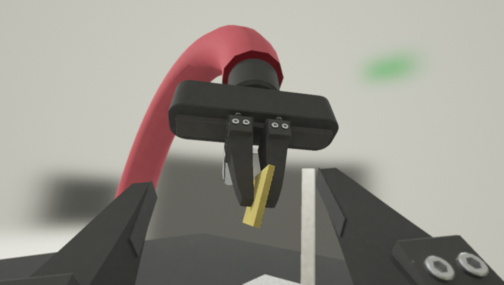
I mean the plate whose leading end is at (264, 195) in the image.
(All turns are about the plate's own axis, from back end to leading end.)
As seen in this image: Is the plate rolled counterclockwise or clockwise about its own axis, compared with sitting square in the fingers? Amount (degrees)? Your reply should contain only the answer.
13° clockwise
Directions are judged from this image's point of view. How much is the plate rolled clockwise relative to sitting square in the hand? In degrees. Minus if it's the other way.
13
